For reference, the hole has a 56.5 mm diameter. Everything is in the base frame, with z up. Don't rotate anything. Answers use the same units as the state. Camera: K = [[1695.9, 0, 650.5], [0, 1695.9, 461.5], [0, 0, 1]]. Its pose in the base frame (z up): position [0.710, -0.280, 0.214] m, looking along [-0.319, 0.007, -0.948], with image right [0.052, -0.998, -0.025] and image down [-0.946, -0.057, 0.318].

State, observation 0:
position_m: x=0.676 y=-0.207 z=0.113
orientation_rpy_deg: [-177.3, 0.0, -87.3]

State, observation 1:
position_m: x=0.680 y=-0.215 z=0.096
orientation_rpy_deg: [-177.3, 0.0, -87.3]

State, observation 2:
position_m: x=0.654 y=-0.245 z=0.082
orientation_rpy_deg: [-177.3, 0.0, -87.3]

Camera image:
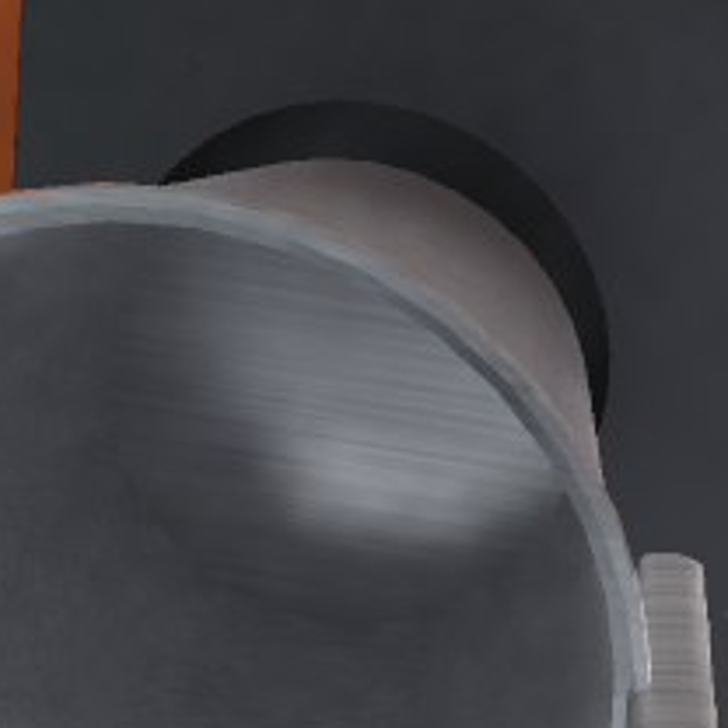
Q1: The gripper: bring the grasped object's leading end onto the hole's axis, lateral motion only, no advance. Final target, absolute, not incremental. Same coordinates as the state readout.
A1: x=0.657 y=-0.245 z=0.082
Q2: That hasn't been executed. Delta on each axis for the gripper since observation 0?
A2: x=-0.022 y=-0.038 z=-0.031
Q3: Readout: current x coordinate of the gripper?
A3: 0.654 m
